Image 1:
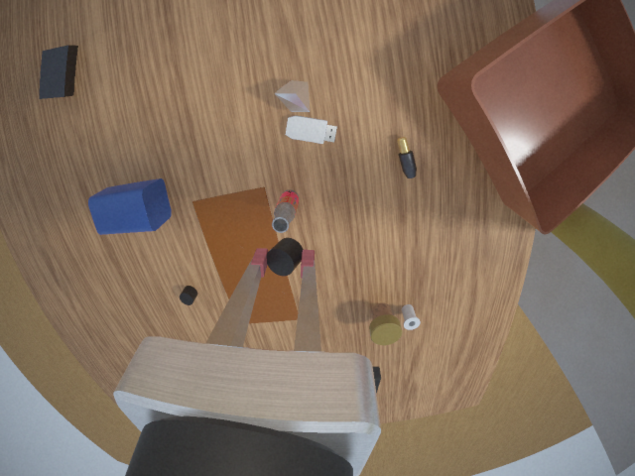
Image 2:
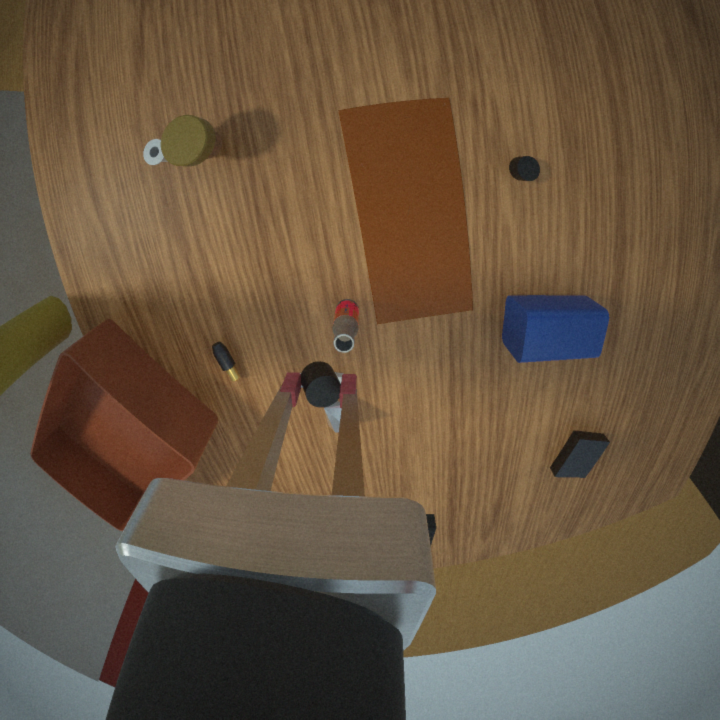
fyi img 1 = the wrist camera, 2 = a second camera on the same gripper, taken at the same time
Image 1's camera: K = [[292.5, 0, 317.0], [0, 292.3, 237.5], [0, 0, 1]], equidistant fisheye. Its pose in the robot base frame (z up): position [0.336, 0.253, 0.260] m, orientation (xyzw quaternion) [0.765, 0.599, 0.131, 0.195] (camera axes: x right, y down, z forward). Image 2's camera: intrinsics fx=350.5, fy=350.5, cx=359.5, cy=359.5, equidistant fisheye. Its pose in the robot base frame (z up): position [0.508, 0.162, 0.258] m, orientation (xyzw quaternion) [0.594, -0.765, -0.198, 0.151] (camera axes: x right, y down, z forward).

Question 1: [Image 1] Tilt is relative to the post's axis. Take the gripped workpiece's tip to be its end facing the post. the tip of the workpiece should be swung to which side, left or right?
left
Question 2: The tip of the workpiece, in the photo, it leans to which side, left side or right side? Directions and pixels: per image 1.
right
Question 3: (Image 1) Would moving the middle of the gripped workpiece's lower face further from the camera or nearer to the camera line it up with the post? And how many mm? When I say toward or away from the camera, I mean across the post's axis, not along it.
Further, 4.0 mm
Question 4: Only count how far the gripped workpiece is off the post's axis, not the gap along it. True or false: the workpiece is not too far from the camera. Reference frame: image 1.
True
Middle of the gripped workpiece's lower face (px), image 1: [290, 250]
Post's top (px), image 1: [280, 225]
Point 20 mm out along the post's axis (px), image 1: [276, 237]
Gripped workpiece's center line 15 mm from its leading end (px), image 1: [279, 262]
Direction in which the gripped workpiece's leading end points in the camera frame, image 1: [0.36, -0.42, 0.83]
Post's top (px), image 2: [343, 343]
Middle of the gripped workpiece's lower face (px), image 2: [317, 376]
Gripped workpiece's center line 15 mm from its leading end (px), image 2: [323, 391]
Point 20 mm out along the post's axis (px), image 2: [342, 358]
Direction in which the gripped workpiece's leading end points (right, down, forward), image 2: [-0.33, -0.46, 0.83]
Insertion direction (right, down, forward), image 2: [0.00, -0.48, 0.88]
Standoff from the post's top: 39.1 mm
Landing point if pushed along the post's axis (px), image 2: [324, 344]
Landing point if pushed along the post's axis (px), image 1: [296, 225]
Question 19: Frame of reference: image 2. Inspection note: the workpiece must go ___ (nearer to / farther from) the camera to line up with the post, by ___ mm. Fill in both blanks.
Nearer to, 2.4 mm
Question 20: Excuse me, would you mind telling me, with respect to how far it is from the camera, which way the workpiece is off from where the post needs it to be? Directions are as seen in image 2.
Too far from the camera
